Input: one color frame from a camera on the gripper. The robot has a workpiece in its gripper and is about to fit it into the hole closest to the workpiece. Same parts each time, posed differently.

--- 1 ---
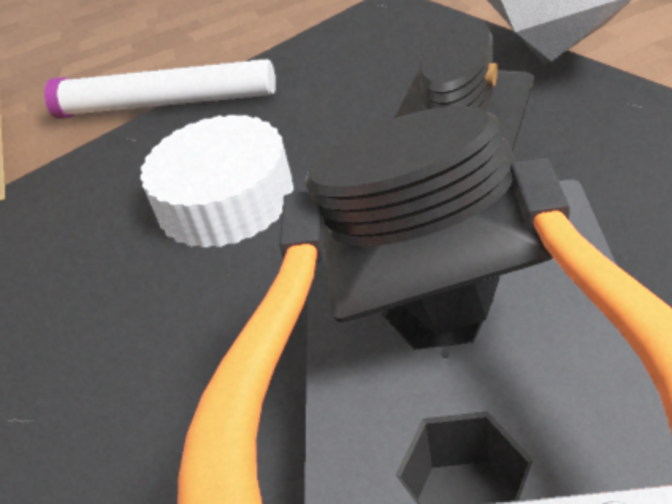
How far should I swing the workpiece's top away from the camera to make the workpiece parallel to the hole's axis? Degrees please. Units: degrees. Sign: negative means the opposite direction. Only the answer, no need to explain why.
2

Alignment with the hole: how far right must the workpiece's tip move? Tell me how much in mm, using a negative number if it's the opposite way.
-4.5

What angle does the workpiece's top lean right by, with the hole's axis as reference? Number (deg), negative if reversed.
-10
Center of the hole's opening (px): (437, 306)

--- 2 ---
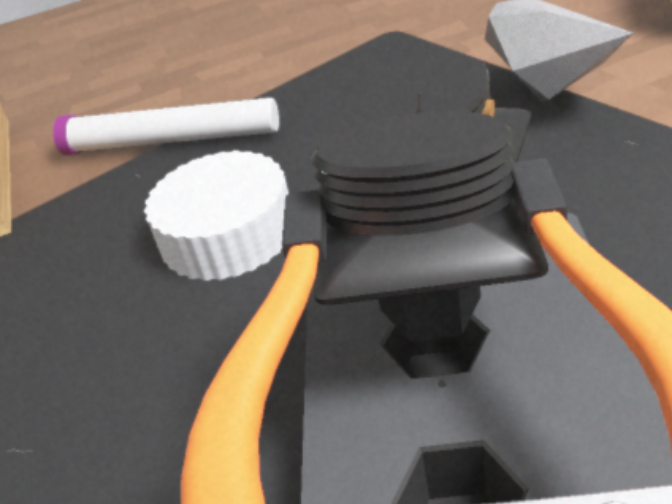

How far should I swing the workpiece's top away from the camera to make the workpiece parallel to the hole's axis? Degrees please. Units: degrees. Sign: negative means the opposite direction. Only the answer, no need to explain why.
0

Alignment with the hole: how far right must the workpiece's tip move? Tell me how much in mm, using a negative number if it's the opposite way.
0.0

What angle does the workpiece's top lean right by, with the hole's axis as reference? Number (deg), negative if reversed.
0
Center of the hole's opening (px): (434, 336)
